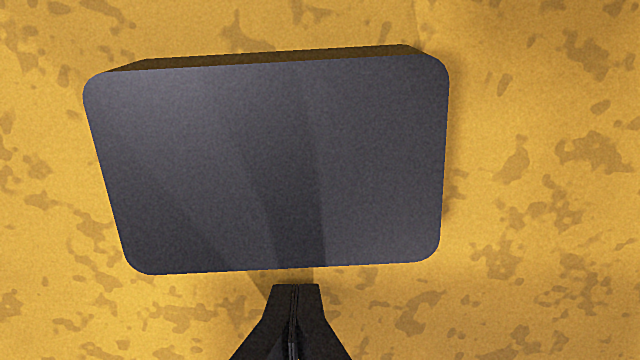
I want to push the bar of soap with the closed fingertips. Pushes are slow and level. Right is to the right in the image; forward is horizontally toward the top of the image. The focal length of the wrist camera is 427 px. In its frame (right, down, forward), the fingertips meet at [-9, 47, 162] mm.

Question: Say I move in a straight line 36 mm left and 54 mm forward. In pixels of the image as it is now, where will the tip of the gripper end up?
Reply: [182, 171]

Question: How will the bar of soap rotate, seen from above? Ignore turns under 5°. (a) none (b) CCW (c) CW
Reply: c
